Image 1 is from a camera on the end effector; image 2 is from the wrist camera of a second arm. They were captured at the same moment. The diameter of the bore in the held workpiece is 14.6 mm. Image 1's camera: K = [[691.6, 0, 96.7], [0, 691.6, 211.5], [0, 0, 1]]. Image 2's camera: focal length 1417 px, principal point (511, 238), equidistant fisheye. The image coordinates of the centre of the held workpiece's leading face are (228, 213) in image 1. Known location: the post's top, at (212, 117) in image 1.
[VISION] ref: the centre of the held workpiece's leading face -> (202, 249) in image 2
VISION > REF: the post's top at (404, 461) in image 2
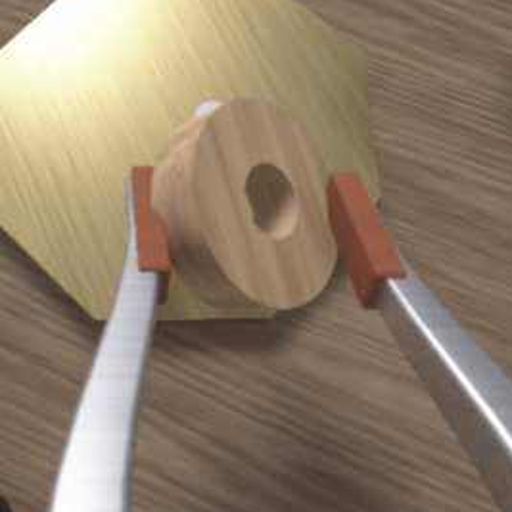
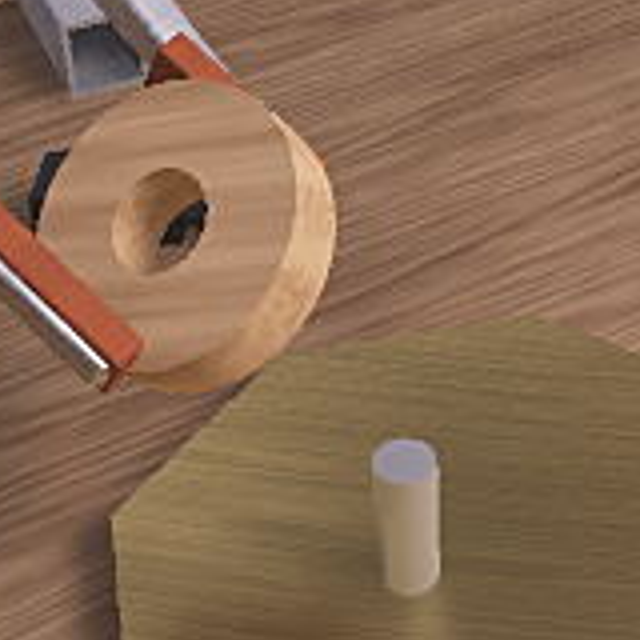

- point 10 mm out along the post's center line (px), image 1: (216, 98)
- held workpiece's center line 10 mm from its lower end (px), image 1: (266, 202)
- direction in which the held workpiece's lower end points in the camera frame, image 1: [-0.58, 0.21, 0.79]
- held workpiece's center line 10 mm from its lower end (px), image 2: (163, 224)
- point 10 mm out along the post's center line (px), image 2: (402, 406)
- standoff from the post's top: 22.8 mm
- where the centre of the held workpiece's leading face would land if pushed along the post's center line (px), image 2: (220, 376)
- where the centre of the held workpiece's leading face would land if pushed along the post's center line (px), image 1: (216, 243)

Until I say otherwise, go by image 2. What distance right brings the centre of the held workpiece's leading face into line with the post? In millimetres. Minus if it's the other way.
24.3

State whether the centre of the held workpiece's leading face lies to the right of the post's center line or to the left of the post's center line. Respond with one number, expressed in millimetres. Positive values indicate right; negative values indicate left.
-24.3

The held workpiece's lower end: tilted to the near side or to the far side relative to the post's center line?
far side

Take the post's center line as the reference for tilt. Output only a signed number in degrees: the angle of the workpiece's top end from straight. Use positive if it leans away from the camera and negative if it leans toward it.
-31

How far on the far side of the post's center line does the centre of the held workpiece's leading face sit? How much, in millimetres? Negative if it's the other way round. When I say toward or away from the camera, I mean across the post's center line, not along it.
20.8

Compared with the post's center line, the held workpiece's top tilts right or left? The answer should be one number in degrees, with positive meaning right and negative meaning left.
-25

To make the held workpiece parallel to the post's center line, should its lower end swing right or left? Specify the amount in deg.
left, 25 deg

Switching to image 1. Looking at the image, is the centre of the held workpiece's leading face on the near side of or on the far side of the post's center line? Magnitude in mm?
near side, 30.8 mm
